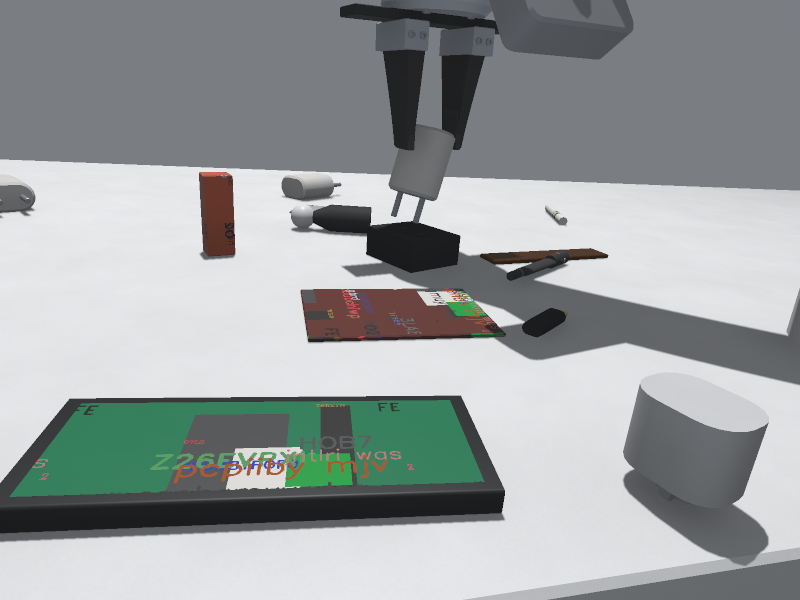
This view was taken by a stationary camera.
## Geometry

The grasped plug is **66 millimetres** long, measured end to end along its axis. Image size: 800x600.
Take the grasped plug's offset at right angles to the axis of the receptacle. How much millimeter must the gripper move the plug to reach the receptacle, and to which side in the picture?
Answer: 6.8 mm to the right
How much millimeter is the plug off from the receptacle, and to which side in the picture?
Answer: 6.8 mm to the left
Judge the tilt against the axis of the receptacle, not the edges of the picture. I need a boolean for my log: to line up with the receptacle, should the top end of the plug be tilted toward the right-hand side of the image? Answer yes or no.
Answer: no
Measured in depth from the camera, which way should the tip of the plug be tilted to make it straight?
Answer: Away from the camera
